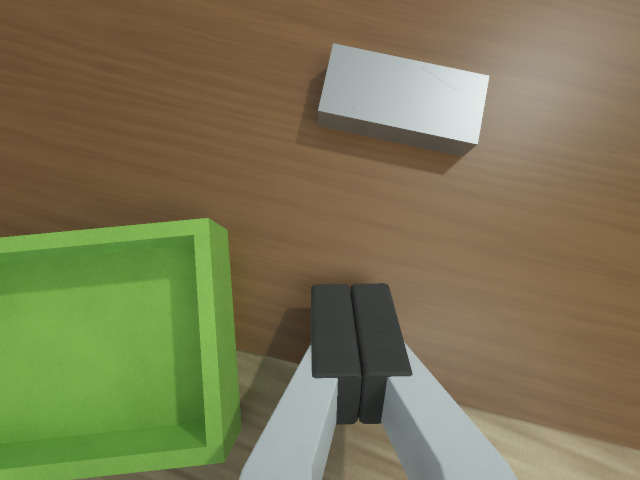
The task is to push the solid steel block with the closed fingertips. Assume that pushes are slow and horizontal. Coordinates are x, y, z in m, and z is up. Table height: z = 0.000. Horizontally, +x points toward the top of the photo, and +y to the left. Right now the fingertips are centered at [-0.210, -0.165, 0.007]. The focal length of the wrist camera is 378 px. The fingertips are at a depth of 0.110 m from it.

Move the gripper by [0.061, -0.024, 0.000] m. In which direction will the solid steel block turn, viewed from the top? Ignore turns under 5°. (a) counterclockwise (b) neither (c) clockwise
a
